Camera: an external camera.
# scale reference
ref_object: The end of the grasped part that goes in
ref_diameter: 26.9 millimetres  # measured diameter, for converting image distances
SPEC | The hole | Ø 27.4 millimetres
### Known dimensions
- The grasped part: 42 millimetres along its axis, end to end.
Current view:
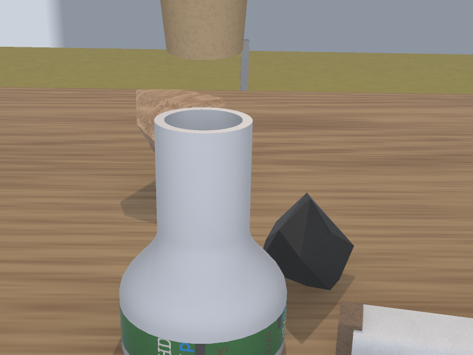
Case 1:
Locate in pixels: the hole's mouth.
x=203, y=119
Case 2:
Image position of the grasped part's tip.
x=204, y=49
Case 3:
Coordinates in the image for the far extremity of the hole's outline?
x=203, y=109
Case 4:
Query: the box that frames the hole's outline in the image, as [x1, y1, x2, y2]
[164, 109, 242, 130]
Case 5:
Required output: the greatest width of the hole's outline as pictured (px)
78
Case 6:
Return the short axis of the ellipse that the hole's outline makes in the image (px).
21
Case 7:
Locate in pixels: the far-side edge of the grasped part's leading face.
x=204, y=39
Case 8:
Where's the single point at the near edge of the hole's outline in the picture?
x=203, y=130
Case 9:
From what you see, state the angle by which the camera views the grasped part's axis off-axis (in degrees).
75
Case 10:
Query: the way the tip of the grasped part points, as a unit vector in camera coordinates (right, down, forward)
[-0.01, 0.89, 0.45]
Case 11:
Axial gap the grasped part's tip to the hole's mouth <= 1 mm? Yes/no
No
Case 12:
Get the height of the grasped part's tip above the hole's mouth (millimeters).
26.7
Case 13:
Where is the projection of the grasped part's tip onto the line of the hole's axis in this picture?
x=203, y=41
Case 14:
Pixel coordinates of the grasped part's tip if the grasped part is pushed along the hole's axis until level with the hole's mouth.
x=204, y=131
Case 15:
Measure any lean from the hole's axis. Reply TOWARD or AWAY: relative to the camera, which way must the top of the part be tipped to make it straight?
AWAY
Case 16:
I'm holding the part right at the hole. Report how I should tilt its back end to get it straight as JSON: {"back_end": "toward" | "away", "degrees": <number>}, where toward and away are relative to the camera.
{"back_end": "away", "degrees": 6}
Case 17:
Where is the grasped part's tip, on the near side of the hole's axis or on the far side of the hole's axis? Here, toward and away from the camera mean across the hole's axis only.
Near side
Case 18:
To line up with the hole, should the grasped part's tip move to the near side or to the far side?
Far side
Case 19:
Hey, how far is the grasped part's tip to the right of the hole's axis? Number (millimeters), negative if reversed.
0.4
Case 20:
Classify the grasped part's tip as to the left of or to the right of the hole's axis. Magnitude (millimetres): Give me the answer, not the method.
0.4 mm right
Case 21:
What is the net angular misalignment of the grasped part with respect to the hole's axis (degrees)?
7
